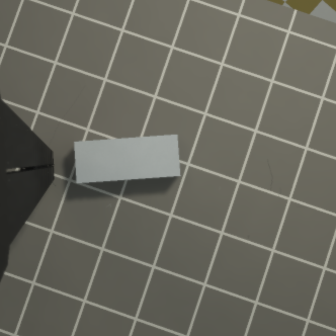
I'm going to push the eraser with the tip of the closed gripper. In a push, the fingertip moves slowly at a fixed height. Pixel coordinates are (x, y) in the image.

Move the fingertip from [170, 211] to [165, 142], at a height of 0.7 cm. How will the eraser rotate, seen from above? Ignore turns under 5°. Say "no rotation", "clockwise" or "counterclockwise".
counterclockwise
